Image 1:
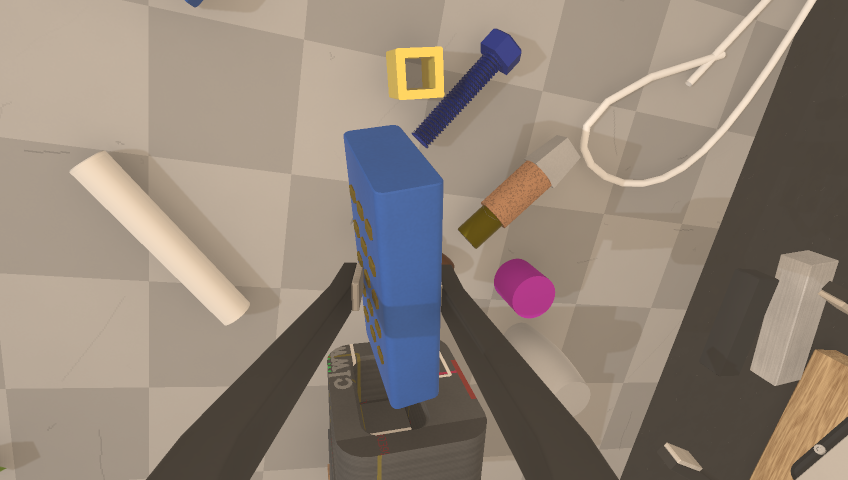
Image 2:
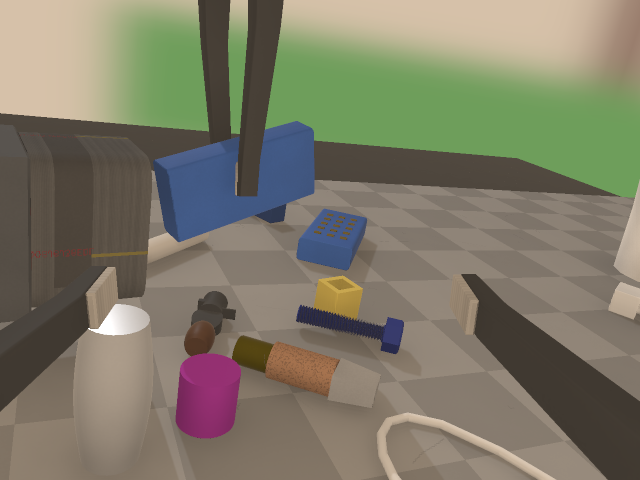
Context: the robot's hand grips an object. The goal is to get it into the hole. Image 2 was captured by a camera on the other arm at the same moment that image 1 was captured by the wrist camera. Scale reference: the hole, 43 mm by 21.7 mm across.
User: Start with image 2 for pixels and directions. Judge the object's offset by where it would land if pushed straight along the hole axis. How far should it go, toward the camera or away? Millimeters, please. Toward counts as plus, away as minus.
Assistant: -5 mm
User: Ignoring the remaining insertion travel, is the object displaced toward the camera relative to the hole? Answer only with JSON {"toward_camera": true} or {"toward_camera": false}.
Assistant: {"toward_camera": true}
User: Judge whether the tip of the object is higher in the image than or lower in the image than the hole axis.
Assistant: higher
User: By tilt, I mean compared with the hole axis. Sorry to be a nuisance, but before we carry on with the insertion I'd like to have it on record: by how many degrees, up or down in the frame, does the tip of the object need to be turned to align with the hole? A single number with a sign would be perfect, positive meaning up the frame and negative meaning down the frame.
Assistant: +17°
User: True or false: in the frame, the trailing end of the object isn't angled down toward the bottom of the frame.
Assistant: True
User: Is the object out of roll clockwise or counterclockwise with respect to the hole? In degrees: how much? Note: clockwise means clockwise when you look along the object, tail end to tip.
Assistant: counterclockwise, 5 deg
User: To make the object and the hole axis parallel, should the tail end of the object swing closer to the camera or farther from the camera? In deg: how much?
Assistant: closer, 1 deg
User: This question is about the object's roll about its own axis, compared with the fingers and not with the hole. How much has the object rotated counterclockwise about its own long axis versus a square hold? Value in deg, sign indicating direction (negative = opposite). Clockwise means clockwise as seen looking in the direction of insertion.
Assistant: 18
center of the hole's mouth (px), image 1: (386, 388)
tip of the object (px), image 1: (400, 359)
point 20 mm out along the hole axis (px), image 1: (387, 342)
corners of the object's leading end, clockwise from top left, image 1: (365, 328), (406, 317), (441, 396), (392, 411)
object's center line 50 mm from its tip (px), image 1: (393, 248)
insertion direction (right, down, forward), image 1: [-0.04, 0.94, 0.33]
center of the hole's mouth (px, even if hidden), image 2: (129, 209)
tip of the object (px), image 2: (166, 202)
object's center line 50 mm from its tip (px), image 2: (257, 173)
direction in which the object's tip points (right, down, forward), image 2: [-0.79, 0.33, -0.51]
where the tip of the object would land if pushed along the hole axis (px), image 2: (132, 202)
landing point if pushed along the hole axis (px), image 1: (399, 395)
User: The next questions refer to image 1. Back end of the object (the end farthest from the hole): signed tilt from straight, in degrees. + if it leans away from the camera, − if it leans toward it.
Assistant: -16°
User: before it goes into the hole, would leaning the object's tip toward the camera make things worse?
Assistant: no
